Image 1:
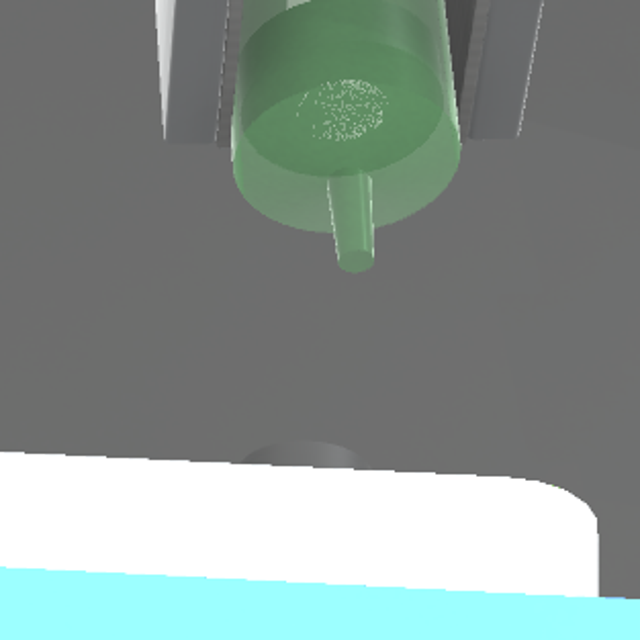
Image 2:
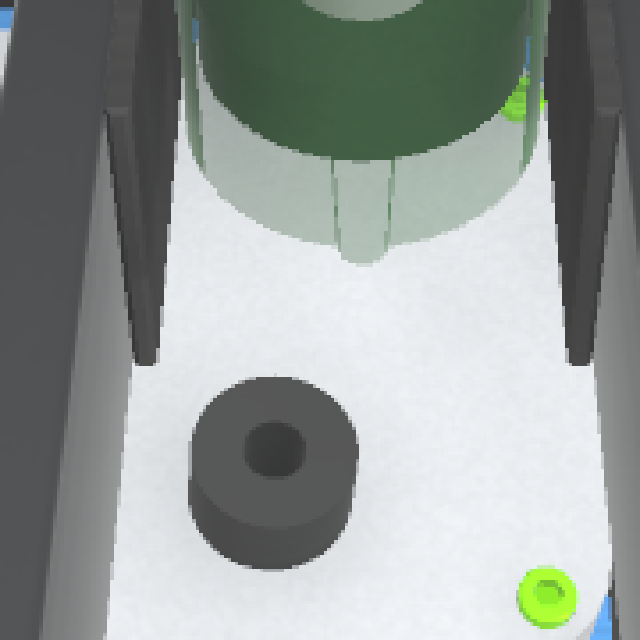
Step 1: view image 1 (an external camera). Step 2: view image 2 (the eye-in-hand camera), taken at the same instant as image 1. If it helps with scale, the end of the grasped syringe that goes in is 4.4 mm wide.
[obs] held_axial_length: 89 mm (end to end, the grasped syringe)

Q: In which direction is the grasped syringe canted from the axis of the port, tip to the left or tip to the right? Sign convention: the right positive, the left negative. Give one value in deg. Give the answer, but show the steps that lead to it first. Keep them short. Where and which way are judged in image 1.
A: Tip at (356, 261)
30 mm back along its center line: (334, 34)
If it were straight, that would be at (360, 13)
The difference has a component of 25.1 px to the left
At about 9.87 px/mm, that's 25.1 / 9.87 = 2.5 mm
Its tail end leans asin(2.5 / 30) = 5° that way, so its tip points to the right
=> 5

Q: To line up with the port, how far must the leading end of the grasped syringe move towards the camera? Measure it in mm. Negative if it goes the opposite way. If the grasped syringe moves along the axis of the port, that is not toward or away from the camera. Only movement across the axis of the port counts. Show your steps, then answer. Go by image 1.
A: Image 1: tip at (356, 261), port at (304, 476)
Image 2: tip at (362, 245), port at (274, 450)
Let g be the gap along the axis, d the offset away from image 1's camera, and s the offset to the right in image 1
s ≈ 4.6 mm
In image 1 it looks 21.2 mm out along the axis: 0.86 g - 0.51 d = 21.2
In image 2 it looks 14.2 mm out along the axis: 0.47 g + 0.88 d - 0.02 s = 14.2
Solving: g = 26.0 mm, d = 2.3 mm
=> 2.3

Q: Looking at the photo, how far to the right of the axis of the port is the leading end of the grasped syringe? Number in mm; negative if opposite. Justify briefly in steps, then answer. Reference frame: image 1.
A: Tip at (356, 261), port at (304, 476)
Gap along the axis ≈ 25.9 mm
Pushed straight in, it lands at (352, 488)
Its miss has a component of 48.8 px to the right
Scale that way ≈ 10.54 px/mm
Offset = 48.8 / 10.54 = 4.6 mm
=> 4.6

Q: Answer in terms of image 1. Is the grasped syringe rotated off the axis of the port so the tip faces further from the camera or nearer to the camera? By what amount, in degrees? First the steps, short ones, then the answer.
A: Tip at (356, 261)
30 mm back along its center line: (334, 34)
If it were straight, that would be at (360, 13)
The difference has a component of 18.9 px further from the camera
At about 5.92 px/mm, that's 18.9 / 5.92 = 3.2 mm
Its tail end leans asin(3.2 / 30) = 6° that way, so its tip points nearer to the camera
=> Nearer, 6°

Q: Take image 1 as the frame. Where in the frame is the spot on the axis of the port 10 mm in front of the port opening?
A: (306, 386)

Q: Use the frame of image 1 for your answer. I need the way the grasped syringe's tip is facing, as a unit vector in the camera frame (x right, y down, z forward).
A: [0.00, 0.84, -0.55]

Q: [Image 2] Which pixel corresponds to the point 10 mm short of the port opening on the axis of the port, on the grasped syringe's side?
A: (281, 384)

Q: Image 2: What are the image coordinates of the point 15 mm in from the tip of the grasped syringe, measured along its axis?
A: (362, 92)

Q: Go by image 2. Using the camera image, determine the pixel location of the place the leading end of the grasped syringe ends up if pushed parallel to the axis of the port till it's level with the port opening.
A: (337, 430)
